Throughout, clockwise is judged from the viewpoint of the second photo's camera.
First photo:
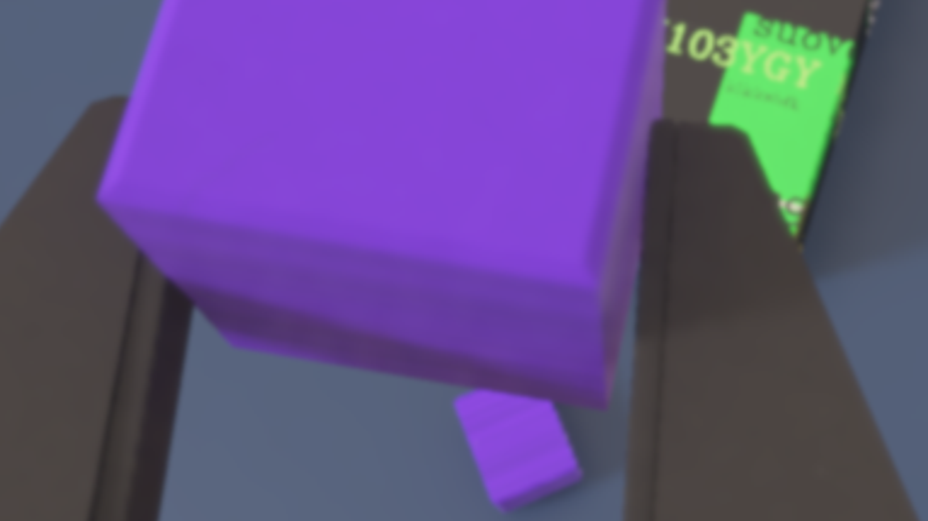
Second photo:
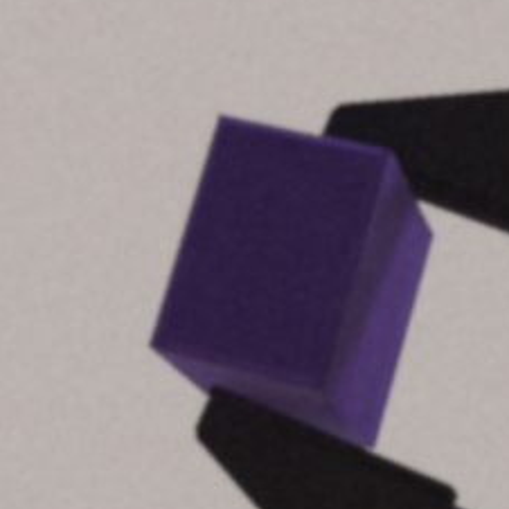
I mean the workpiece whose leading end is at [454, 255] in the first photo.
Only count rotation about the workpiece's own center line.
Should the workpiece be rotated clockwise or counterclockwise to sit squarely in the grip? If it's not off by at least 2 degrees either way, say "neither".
Clockwise
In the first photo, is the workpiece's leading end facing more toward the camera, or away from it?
Away
